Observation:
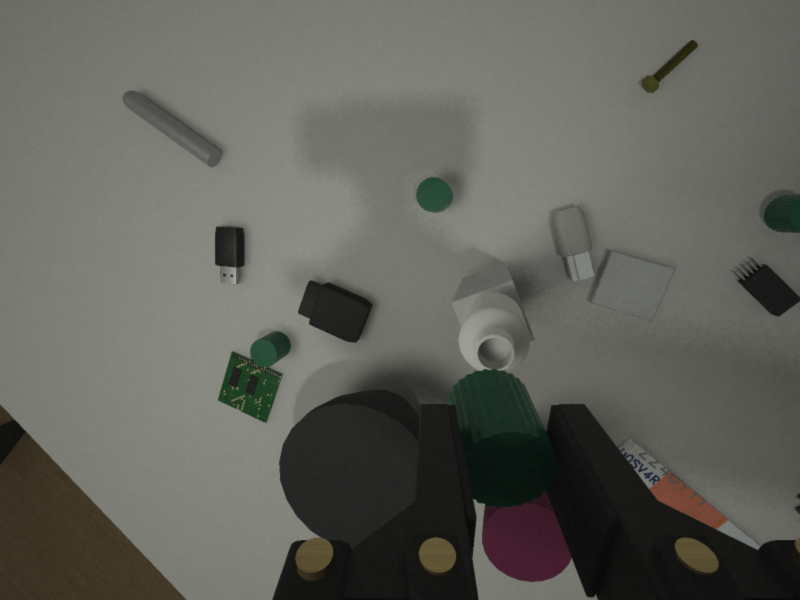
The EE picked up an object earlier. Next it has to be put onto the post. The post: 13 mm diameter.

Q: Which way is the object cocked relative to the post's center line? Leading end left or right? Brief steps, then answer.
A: Leading end at (487, 403)
20 mm back along its center line: (507, 469)
If it were straight, that would be at (487, 447)
The difference has a component of 19.5 px right
At about 5.42 px/mm, that's 19.5 / 5.42 = 3.6 mm
Its back end leans asin(3.6 / 20) = 10° that way, so its leading end points left
=> left
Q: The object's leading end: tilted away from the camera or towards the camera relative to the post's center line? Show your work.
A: If it were straight, the object would be seen about 24° from end-on
It's seen about 39° from end-on
Its back end leans 39 - 24 = 15° away from the camera, so its leading end points towards the camera
=> towards
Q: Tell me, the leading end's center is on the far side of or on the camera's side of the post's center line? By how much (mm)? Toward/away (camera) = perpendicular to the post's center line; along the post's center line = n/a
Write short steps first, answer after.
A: Leading end at (487, 403), post at (494, 353)
Gap along the axis ≈ 40.5 mm
Pushed straight on, it lands at (487, 352)
Its miss has a component of 1.7 px towards the camera
Scale that way ≈ 2.97 px/mm
Offset = 1.7 / 2.97 = 0.6 mm
=> camera's side, 0.6 mm
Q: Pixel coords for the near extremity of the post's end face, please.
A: (493, 334)
